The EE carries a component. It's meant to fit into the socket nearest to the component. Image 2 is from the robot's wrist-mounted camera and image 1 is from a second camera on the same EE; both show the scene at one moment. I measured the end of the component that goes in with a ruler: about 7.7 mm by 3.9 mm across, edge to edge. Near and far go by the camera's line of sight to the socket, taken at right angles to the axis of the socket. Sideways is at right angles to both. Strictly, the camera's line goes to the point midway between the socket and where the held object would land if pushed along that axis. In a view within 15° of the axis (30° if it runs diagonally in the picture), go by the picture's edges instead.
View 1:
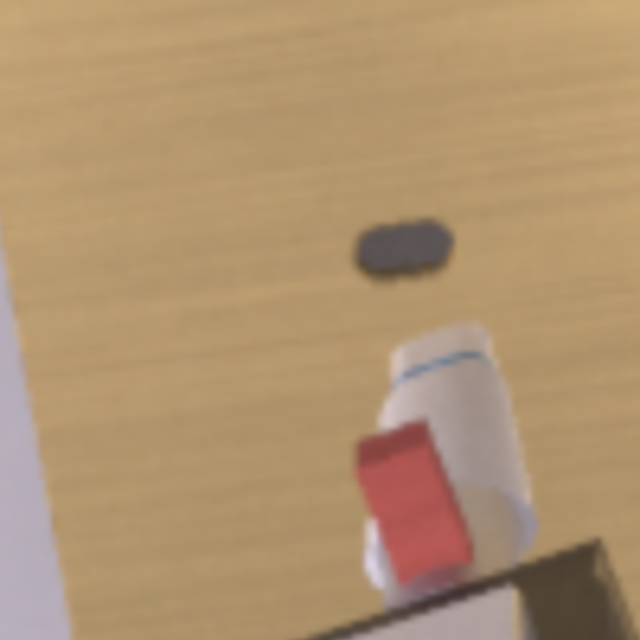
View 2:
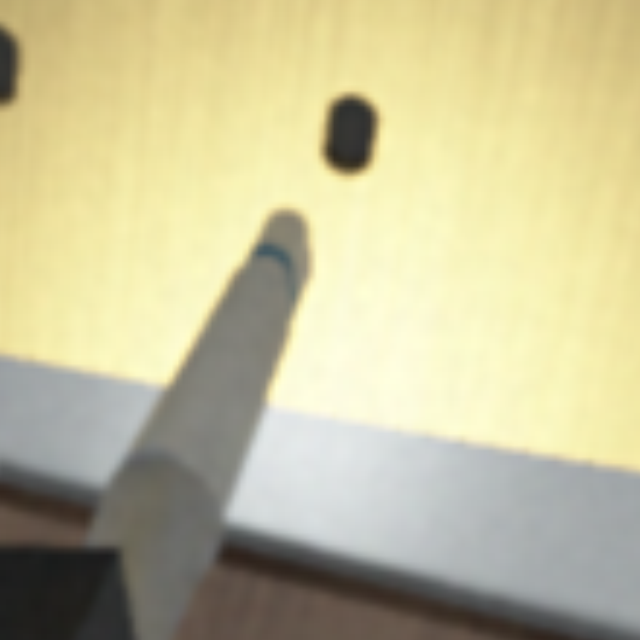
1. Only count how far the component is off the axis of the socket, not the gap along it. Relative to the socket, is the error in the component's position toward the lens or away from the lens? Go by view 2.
Toward the lens

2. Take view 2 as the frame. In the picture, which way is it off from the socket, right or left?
left

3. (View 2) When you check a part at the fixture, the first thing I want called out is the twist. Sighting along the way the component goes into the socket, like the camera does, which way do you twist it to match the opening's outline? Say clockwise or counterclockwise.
clockwise

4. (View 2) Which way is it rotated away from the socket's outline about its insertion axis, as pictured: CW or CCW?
CCW

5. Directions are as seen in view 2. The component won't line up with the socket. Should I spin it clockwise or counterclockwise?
Spin it 12.3° clockwise.
